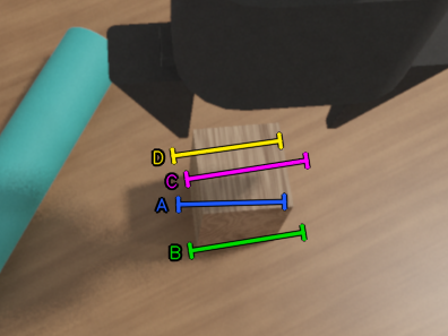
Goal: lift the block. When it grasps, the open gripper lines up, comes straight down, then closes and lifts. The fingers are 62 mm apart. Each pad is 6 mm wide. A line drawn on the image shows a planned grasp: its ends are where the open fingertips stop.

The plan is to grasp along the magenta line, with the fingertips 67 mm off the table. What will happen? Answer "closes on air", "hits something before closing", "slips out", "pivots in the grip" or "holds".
closes on air
